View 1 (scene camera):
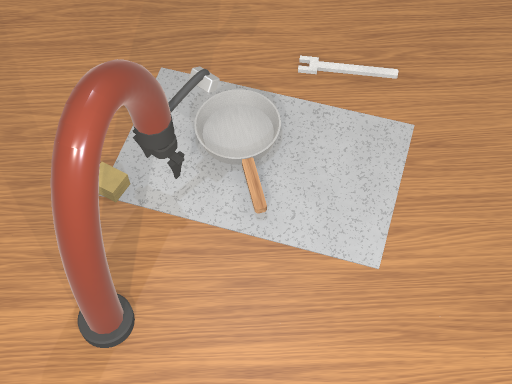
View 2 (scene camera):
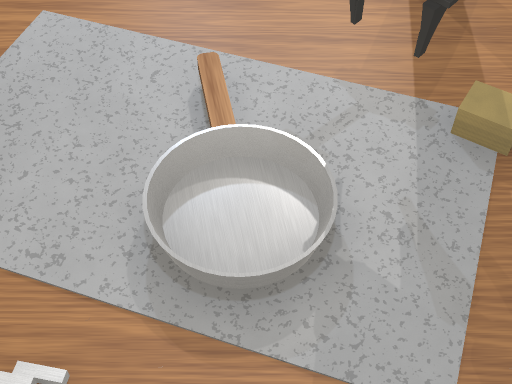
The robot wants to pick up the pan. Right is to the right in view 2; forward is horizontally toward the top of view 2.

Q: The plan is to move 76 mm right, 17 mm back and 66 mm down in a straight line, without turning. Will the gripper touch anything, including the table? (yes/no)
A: yes
